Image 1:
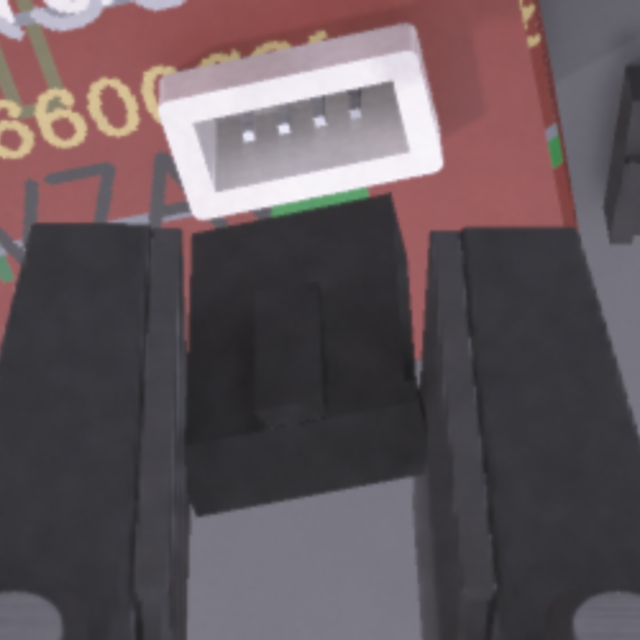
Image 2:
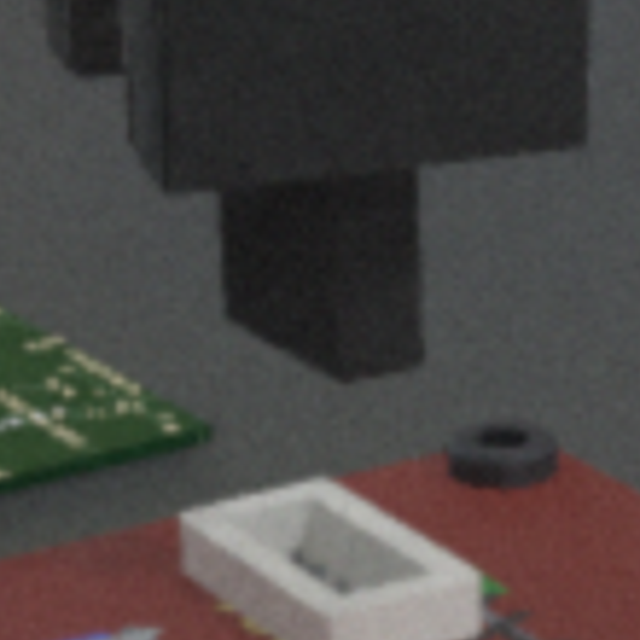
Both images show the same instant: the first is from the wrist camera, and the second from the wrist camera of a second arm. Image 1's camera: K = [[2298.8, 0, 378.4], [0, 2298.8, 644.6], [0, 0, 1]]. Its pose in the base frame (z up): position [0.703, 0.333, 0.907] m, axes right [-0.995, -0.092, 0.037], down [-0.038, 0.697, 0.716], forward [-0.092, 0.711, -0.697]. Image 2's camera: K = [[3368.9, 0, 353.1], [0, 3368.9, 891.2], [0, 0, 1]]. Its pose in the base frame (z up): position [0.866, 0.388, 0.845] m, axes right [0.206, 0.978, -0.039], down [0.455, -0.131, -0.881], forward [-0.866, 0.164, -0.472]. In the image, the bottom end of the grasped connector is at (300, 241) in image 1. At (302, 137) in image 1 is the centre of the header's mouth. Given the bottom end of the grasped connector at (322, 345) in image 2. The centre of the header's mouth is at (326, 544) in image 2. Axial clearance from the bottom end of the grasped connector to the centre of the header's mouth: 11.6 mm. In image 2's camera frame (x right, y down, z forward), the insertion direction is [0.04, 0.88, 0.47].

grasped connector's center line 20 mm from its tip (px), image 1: (304, 445)
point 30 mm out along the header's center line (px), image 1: (309, 425)
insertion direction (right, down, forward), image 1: [-0.04, -0.72, 0.70]
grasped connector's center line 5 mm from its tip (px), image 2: (317, 254)
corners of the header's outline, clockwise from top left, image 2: (222, 517), (311, 495), (435, 572), (342, 597)
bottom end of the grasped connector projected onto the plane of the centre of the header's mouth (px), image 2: (331, 546)
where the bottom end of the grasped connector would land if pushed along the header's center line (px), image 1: (297, 140)

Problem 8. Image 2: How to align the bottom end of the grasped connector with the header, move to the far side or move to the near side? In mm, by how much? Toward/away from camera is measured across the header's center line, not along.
far side, 0.3 mm

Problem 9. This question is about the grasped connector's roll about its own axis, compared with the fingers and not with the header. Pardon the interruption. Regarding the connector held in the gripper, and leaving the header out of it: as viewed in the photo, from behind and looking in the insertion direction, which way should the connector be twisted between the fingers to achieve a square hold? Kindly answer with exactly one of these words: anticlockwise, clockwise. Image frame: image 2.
clockwise

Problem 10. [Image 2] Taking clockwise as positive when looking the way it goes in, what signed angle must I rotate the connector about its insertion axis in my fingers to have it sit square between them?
14°

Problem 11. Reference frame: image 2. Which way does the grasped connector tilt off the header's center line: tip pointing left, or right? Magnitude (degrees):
0°
